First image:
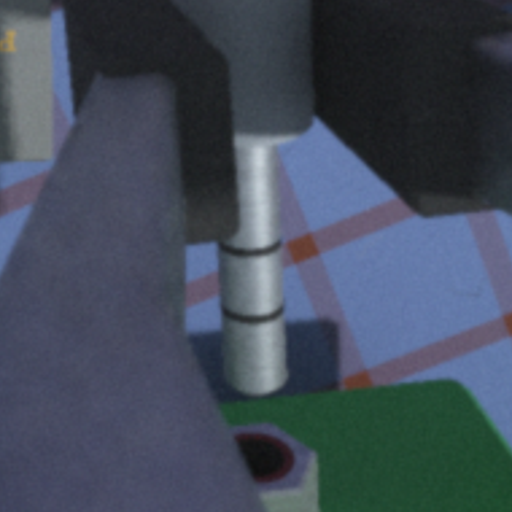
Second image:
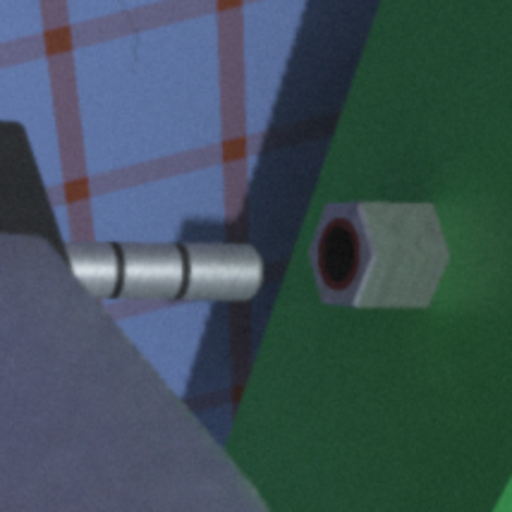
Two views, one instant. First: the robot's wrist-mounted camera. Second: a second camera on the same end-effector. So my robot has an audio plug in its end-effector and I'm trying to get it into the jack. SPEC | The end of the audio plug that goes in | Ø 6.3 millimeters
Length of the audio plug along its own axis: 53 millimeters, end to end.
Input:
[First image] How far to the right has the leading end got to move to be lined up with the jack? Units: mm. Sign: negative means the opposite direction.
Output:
0

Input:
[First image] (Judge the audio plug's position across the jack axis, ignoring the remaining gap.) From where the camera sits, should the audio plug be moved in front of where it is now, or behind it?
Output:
behind

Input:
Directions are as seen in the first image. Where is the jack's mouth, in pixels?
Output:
(254, 457)

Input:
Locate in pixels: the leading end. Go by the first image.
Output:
(255, 382)

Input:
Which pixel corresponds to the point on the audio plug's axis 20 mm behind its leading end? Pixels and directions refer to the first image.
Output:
(247, 210)

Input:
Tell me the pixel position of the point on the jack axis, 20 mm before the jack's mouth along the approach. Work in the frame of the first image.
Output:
(246, 298)

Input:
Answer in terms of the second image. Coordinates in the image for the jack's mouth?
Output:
(338, 254)

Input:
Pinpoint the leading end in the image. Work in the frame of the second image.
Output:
(253, 271)

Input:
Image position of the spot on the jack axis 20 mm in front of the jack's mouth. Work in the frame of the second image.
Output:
(177, 252)

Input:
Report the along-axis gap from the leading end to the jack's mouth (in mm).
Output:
12 mm

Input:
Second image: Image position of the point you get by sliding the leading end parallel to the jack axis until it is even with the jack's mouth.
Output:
(352, 272)

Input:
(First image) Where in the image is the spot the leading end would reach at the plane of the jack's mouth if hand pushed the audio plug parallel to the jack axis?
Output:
(259, 479)
